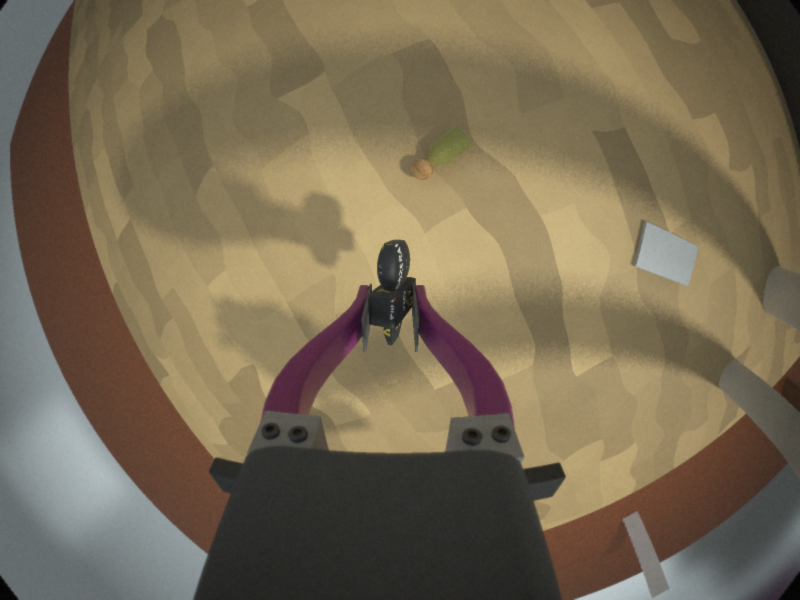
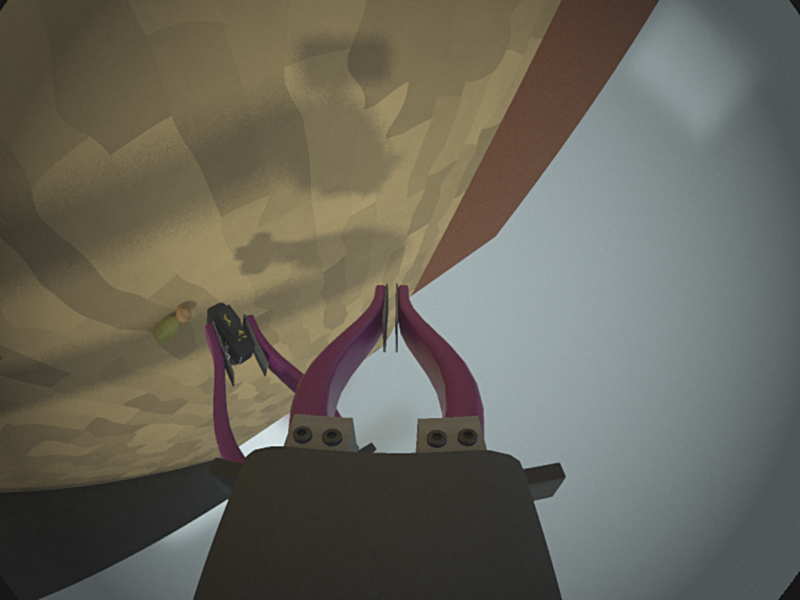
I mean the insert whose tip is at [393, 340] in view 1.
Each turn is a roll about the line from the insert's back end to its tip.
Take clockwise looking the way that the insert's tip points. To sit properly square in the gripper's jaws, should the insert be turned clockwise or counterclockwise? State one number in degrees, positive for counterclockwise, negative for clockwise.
+17

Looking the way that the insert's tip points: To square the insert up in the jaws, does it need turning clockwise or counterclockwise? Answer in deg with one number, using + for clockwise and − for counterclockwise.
-17
